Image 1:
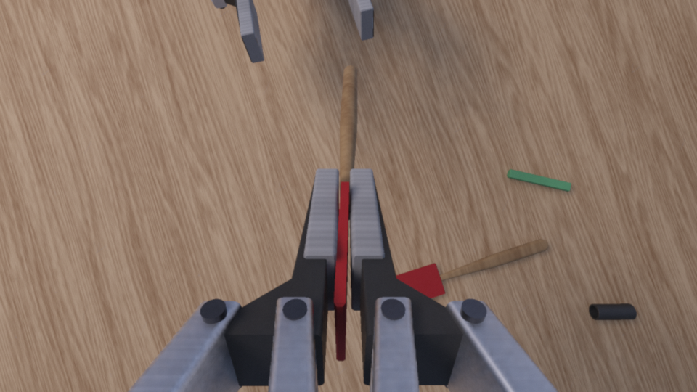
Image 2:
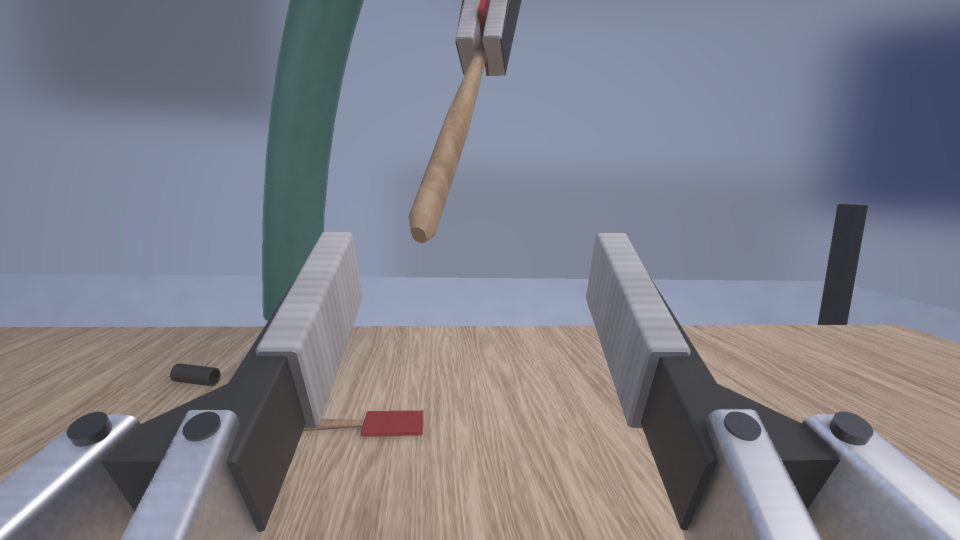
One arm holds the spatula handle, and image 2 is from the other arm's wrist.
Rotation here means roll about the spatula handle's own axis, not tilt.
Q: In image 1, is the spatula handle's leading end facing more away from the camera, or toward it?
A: away
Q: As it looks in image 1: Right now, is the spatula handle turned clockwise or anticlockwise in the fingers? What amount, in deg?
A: 0°
